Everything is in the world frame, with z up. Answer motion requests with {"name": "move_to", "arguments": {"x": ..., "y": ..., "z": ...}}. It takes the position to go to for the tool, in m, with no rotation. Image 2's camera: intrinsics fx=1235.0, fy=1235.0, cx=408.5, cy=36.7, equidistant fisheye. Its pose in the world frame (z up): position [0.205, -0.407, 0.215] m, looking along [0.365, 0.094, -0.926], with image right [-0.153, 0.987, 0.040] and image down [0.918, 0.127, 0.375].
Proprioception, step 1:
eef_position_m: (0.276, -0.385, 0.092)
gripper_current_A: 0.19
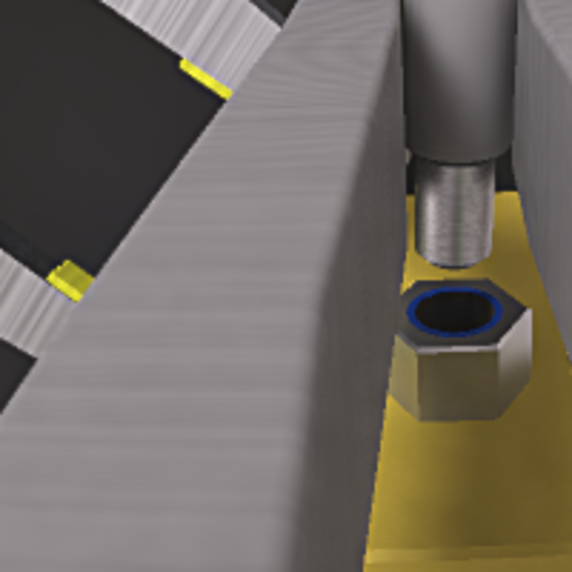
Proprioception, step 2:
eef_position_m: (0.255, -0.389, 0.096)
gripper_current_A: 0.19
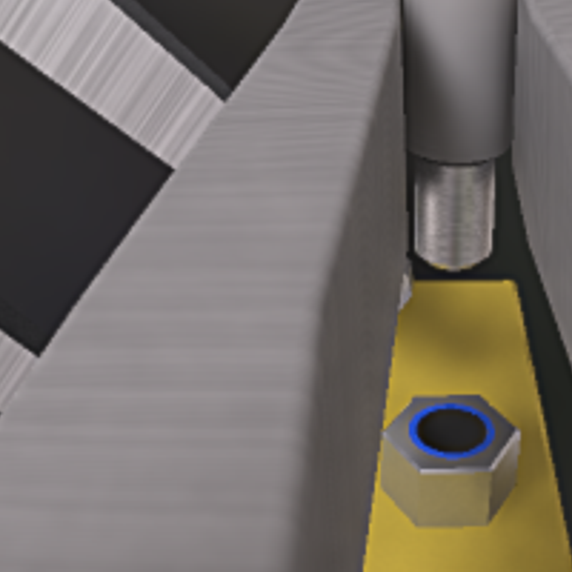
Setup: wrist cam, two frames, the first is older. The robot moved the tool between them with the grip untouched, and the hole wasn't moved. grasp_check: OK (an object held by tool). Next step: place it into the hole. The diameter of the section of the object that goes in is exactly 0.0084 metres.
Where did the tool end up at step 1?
(0.276, -0.385, 0.092)
